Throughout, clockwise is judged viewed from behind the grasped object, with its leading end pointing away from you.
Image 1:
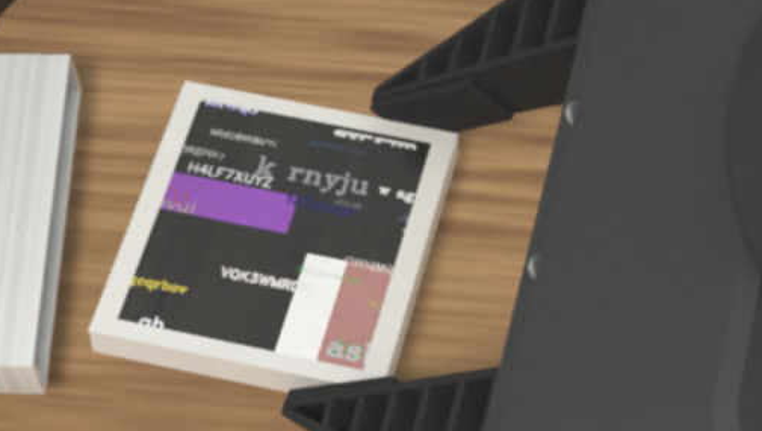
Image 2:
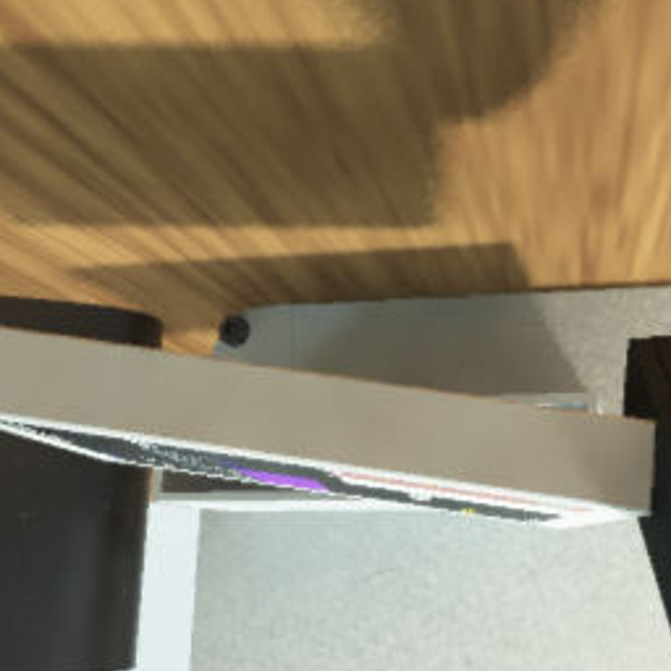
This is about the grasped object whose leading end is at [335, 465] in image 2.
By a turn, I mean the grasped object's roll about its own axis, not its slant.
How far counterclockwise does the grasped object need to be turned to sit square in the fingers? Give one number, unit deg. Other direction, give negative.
8
